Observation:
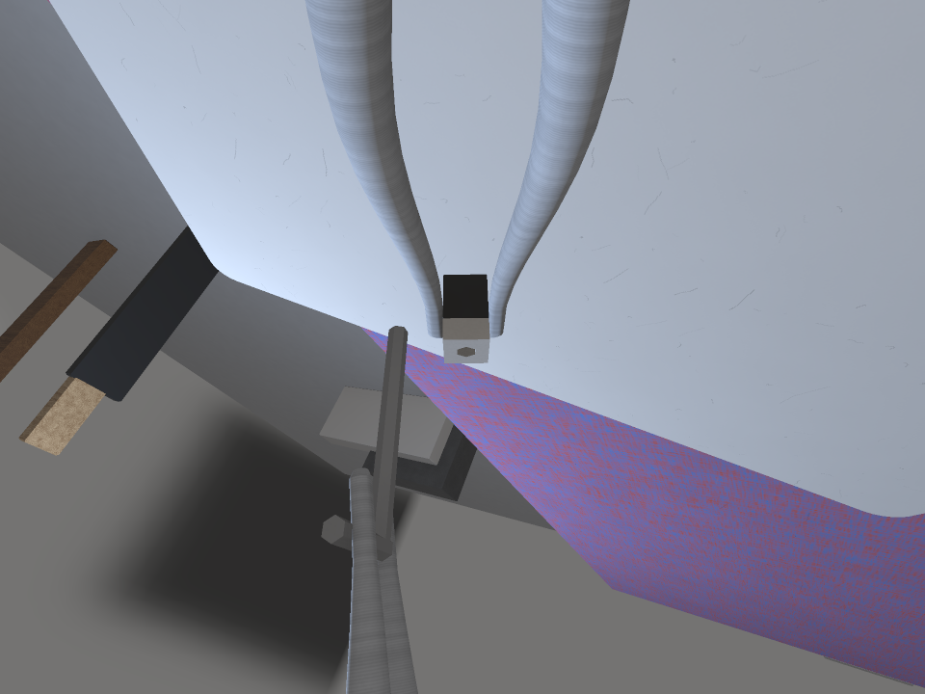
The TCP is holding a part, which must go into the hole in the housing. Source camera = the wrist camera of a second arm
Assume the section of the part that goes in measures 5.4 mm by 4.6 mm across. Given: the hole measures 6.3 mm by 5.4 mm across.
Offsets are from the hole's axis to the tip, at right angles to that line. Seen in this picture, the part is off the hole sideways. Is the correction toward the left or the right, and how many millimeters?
Toward the right, 19.6 mm

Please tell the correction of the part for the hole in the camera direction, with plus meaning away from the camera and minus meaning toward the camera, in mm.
+12.9 mm

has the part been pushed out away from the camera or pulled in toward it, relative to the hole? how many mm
pulled in toward the camera, 12.9 mm

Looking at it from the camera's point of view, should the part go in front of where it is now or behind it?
behind

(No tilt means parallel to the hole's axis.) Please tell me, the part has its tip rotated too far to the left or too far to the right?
Too far to the right.

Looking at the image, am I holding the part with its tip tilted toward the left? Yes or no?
No

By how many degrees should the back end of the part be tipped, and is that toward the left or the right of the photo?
1.7°, toward the right.

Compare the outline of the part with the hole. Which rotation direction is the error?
Counterclockwise

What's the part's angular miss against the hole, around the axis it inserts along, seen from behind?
16.9 degrees counterclockwise

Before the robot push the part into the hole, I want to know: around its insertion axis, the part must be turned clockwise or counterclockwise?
Clockwise
